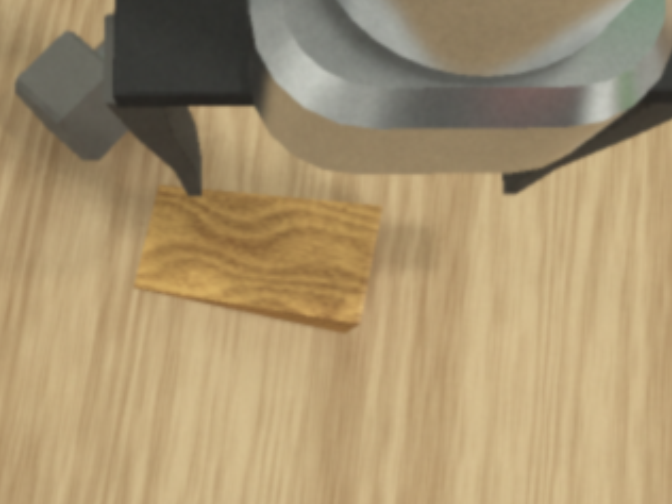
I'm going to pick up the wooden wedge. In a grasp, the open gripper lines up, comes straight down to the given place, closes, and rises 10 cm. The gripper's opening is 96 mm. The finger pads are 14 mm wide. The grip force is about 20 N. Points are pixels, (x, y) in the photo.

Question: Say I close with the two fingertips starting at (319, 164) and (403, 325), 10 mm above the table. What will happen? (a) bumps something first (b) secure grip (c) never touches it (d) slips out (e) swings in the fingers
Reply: d
